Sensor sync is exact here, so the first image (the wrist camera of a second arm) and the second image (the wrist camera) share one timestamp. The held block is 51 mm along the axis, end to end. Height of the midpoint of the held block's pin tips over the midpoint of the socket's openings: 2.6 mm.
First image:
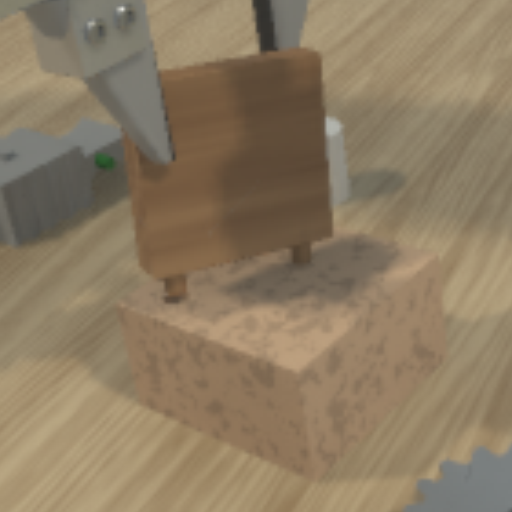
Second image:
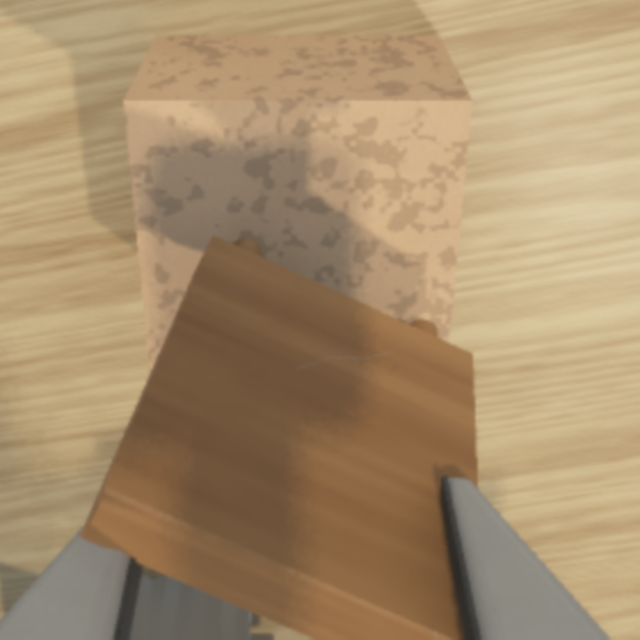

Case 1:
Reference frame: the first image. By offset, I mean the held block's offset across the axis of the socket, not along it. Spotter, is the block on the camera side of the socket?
Yes
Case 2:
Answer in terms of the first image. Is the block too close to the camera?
Yes.
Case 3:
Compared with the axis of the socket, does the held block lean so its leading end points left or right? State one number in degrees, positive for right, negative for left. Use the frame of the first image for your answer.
-4
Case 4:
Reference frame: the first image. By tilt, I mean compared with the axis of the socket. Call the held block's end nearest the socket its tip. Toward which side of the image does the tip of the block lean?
Left
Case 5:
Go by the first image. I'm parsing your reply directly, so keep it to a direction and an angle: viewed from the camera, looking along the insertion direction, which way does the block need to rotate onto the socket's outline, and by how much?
counterclockwise 24°
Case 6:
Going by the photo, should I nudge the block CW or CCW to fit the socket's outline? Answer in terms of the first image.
Nudge it 24° CCW.
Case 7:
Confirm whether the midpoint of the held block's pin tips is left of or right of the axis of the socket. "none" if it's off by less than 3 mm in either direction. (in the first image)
right
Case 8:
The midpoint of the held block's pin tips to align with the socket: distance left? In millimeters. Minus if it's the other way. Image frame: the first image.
4
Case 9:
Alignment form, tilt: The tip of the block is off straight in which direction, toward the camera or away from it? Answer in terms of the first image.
The tip is off straight by 10° toward the camera.
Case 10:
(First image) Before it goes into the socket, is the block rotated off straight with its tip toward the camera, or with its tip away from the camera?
It's rotated with its tip toward the camera.
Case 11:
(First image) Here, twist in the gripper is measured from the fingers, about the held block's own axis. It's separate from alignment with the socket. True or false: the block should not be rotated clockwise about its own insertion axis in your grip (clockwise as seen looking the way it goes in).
True
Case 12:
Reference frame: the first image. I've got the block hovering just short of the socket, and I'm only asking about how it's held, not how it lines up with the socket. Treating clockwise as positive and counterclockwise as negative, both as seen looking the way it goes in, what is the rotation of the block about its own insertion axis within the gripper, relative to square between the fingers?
23°
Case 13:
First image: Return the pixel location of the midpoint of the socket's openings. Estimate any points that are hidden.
[220, 264]
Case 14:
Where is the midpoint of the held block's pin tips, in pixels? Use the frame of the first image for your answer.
[240, 277]
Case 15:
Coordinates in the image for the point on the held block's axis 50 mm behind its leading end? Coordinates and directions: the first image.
[219, 69]
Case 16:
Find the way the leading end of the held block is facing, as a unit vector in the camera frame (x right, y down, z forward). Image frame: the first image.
[0.10, 0.94, 0.34]
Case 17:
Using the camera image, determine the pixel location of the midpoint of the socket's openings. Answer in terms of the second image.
[302, 333]
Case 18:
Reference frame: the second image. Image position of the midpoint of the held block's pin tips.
[335, 288]
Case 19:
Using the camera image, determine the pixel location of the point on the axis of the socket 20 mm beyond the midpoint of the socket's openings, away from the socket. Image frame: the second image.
[303, 421]
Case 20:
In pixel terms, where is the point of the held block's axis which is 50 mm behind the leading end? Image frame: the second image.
[279, 587]
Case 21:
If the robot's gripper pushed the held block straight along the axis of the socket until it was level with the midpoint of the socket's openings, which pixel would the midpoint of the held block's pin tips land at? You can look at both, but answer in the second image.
[334, 279]
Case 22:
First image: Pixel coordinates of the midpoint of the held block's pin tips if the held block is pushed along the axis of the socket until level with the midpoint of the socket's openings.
[241, 286]
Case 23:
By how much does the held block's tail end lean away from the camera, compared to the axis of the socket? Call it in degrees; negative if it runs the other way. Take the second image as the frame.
4
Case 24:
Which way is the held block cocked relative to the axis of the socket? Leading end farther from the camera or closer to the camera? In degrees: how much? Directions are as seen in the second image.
closer, 4°
